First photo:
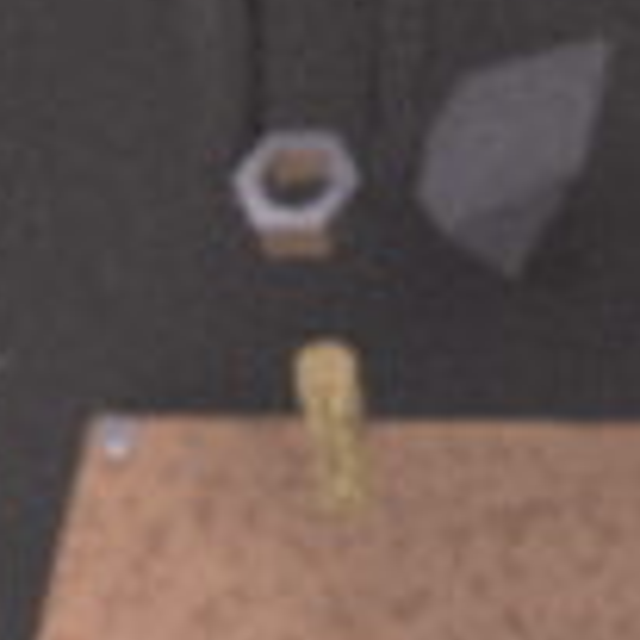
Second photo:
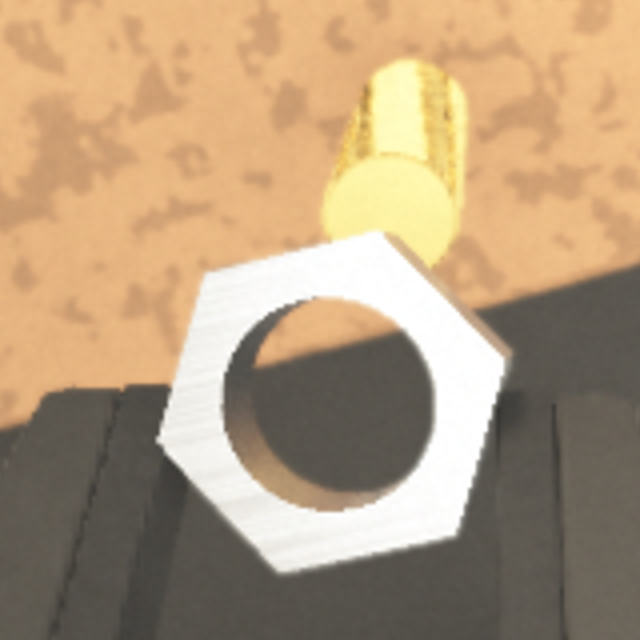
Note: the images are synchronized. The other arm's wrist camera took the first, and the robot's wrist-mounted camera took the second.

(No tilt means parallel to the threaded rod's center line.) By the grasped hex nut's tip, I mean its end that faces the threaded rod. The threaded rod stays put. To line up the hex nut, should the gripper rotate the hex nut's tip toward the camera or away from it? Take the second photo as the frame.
Rotate the tip 14° toward the camera.
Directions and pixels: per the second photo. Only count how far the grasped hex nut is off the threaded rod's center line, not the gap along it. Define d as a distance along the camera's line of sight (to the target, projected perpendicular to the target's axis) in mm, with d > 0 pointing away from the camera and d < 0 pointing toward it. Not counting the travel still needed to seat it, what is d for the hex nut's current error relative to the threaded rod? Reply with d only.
1
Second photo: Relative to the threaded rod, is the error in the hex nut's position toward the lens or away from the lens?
Away from the lens
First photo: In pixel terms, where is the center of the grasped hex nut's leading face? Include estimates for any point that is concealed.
[304, 208]
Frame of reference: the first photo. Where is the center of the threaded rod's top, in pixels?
[324, 364]
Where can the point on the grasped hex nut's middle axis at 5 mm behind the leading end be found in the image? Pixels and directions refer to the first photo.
[298, 186]
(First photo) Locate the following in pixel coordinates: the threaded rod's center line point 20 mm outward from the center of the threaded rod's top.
[307, 258]
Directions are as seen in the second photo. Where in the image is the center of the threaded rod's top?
[390, 218]
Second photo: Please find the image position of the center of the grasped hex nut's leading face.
[351, 393]
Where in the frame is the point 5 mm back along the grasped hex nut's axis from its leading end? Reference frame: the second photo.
[335, 401]
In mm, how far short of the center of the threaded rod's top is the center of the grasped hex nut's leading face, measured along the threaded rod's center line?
28 mm
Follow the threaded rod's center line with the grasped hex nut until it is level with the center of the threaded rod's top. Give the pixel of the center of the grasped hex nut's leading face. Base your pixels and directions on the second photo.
[384, 232]
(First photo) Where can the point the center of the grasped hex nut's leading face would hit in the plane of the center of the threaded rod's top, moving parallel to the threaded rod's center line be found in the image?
[329, 360]
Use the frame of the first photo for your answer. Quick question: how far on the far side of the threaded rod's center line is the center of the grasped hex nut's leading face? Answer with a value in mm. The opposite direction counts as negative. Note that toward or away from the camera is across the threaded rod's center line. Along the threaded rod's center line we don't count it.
1
